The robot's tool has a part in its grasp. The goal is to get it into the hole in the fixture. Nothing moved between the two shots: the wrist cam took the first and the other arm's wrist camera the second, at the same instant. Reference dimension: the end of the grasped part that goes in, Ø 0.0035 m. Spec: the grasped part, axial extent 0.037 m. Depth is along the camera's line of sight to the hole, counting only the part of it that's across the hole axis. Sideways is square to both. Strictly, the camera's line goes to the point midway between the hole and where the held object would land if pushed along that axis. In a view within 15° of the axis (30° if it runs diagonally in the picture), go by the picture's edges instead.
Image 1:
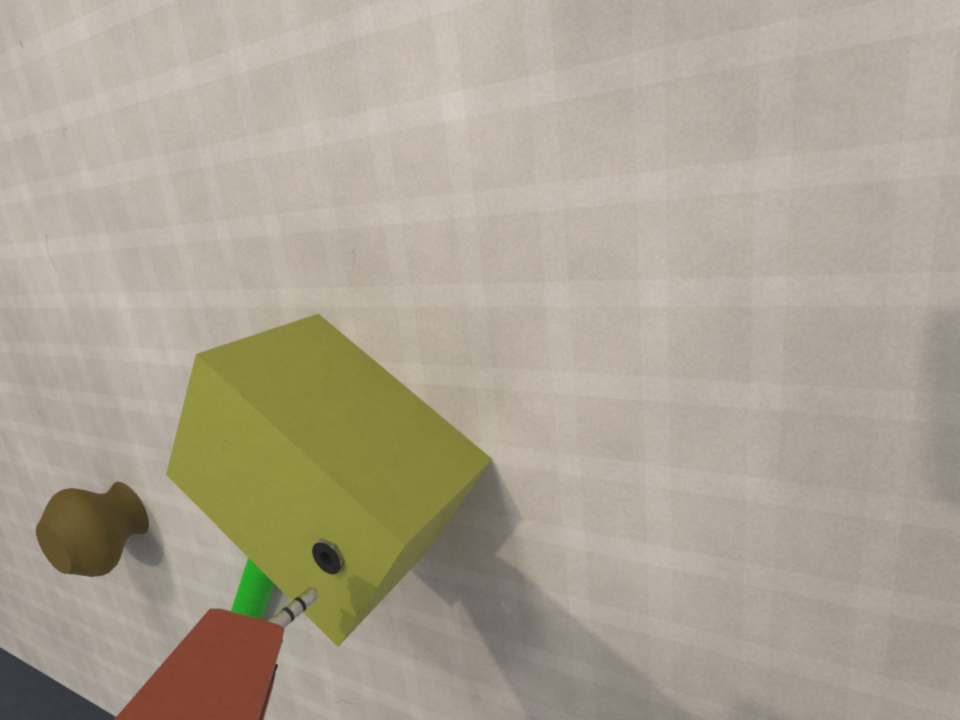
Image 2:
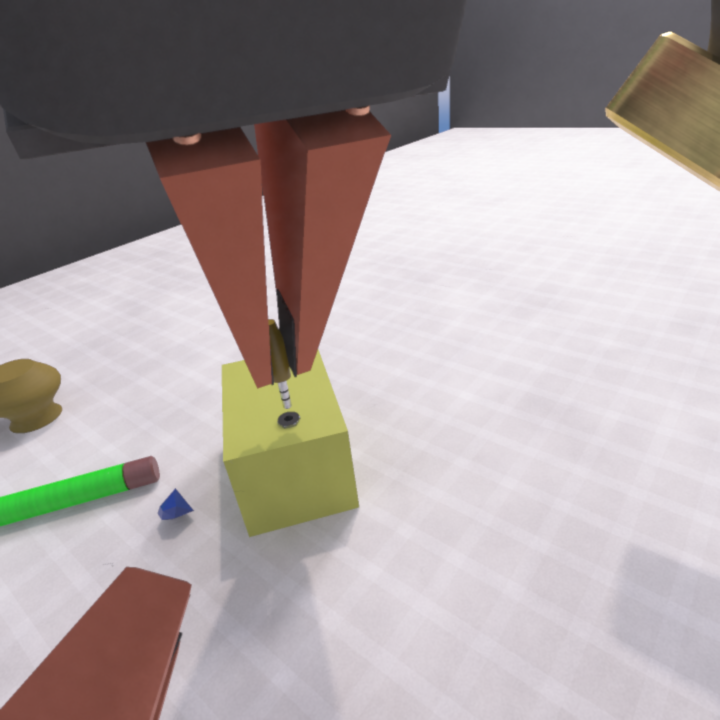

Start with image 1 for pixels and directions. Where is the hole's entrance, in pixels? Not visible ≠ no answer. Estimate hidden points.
[326, 558]
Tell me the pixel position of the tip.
[314, 592]
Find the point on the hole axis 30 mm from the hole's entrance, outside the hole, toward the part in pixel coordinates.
[224, 645]
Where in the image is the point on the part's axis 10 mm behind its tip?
[280, 620]
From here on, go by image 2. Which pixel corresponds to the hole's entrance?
[288, 418]
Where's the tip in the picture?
[287, 407]
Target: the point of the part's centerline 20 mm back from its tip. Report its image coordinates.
[277, 363]
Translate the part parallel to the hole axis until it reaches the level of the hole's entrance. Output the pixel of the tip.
[291, 424]
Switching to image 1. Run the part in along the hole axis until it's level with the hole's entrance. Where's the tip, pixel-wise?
[339, 569]
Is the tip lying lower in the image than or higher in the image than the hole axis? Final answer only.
lower
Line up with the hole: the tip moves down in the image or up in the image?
up
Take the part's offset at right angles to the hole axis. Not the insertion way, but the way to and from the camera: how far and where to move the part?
1.6 mm farther from the camera
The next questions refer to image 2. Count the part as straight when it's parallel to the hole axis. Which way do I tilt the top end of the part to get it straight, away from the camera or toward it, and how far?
Toward the camera, 2 degrees
